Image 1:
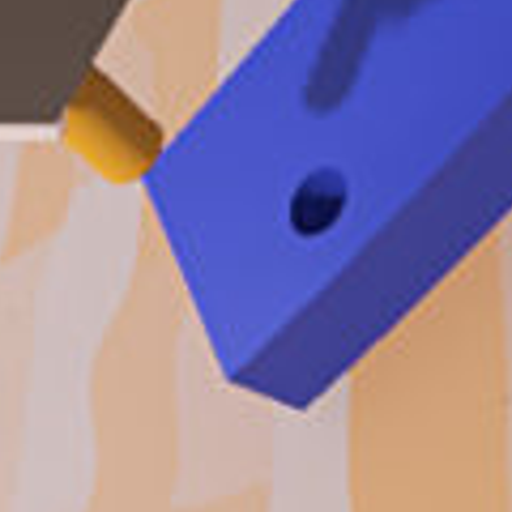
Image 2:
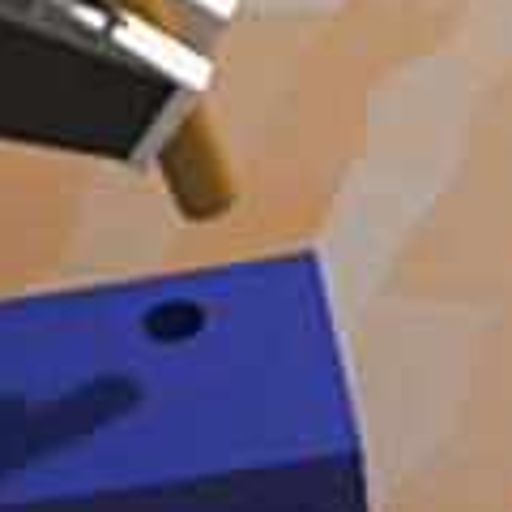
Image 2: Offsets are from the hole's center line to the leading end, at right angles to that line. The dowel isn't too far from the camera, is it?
No, it isn't.

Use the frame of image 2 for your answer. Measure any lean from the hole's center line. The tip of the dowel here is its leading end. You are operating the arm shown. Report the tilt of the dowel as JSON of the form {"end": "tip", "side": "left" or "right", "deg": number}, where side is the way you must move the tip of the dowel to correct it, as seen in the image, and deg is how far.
{"end": "tip", "side": "left", "deg": 11}

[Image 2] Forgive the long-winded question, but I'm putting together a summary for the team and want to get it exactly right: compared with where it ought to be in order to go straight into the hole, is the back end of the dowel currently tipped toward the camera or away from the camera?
Toward

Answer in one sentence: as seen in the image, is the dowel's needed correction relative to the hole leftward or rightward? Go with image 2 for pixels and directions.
Its needed correction is leftward.

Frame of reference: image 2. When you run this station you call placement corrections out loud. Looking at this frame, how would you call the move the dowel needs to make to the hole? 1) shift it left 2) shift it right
1

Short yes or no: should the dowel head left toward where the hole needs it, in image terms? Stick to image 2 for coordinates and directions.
Yes
